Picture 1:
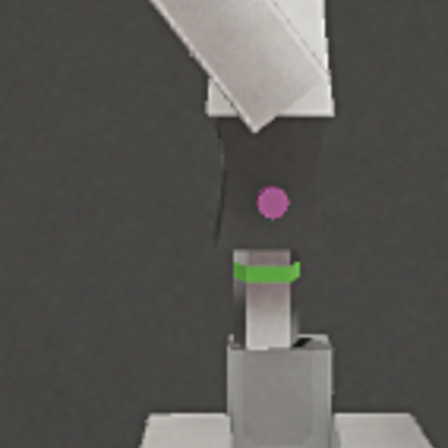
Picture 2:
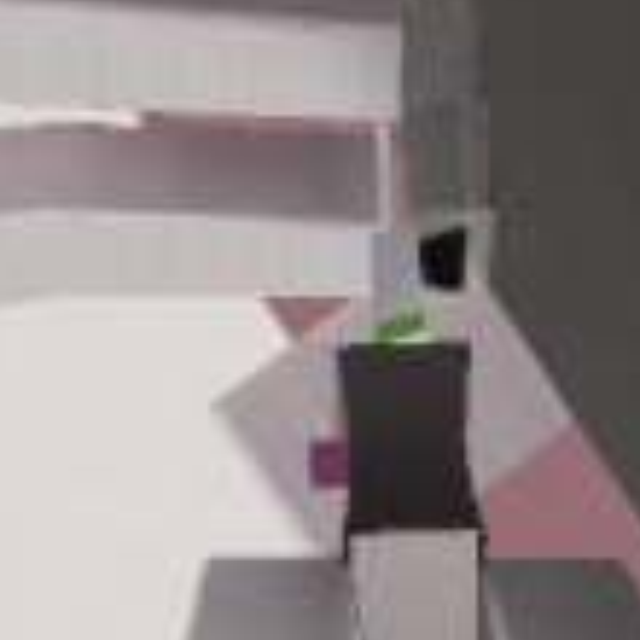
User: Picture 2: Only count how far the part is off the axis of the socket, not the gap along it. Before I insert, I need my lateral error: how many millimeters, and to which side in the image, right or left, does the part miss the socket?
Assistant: 3.3 mm, left
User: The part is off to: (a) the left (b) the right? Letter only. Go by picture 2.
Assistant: a
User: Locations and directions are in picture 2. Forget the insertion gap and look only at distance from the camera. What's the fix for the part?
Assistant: Move it away from the camera.
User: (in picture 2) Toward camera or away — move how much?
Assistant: 2.0 mm away from the camera.
